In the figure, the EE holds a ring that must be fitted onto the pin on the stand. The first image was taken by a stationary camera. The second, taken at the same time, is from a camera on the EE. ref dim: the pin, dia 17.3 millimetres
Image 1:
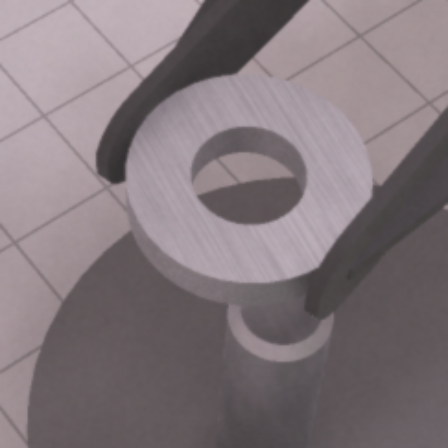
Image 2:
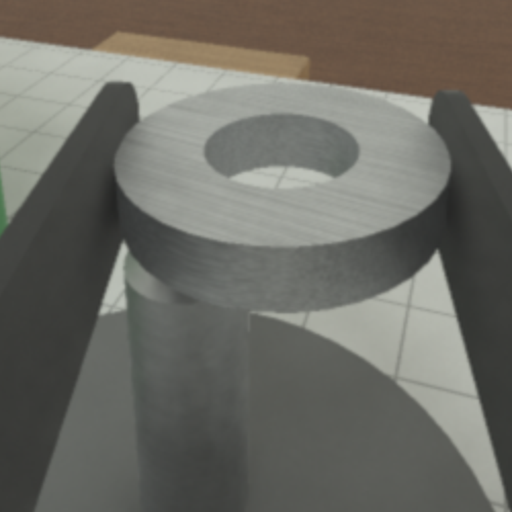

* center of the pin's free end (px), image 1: (281, 309)
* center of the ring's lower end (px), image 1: (246, 200)
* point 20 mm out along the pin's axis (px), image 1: (290, 243)
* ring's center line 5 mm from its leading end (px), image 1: (247, 184)
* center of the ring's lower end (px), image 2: (281, 204)
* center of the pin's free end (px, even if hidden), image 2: (186, 248)
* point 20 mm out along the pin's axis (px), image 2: (182, 118)
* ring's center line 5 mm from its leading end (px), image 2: (281, 168)
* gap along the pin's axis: 12.2 mm
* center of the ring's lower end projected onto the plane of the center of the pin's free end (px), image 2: (279, 284)
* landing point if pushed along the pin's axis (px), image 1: (242, 240)
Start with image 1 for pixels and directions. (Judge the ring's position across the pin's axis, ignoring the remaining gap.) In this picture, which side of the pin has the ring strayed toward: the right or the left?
It has strayed toward the left.
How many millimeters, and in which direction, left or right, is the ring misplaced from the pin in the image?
7.8 mm, left
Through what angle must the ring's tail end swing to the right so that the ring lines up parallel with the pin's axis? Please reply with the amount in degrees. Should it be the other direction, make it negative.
-0.2
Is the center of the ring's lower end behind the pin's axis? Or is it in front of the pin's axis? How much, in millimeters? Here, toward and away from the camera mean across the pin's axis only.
behind, 12.2 mm
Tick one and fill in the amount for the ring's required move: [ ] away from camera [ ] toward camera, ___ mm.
Toward camera, 12.2 mm
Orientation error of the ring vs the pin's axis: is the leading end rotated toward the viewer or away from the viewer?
away
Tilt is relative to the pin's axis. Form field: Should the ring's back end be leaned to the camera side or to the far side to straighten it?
The back end should be leaned 2.5° to the far side.
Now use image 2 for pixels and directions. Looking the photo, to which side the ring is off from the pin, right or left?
Right
